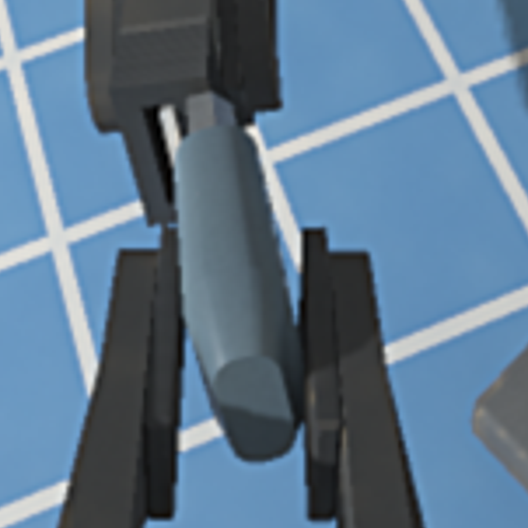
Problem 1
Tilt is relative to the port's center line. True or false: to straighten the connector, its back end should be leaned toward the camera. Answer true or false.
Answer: false
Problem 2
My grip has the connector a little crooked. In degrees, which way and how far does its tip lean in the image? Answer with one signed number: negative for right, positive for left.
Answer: 5°
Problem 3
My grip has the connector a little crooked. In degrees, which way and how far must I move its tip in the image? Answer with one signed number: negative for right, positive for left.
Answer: -5°
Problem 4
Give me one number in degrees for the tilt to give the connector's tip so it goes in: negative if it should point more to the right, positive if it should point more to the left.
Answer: -5°
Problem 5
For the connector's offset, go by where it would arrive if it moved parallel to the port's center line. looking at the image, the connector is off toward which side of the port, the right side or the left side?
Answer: the right side
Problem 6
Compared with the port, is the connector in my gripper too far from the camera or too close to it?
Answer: It's too close to the camera.
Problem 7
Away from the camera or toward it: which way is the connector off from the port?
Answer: toward
